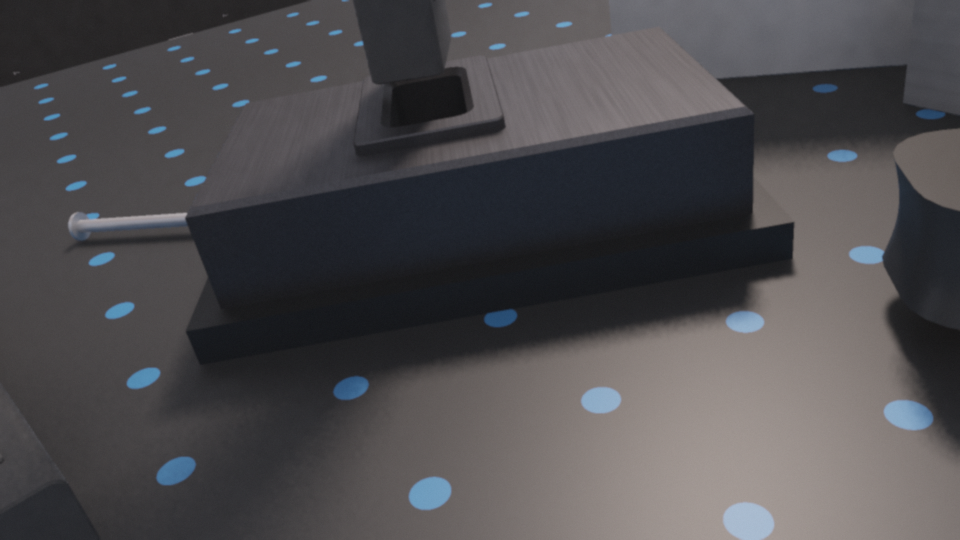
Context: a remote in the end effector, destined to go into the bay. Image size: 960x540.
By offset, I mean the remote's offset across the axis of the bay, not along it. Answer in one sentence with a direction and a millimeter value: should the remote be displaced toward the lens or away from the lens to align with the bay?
It should be displaced 6.3 mm toward the lens.

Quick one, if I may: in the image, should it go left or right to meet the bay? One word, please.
right

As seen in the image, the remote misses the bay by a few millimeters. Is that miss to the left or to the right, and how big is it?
To the left, 1.1 mm
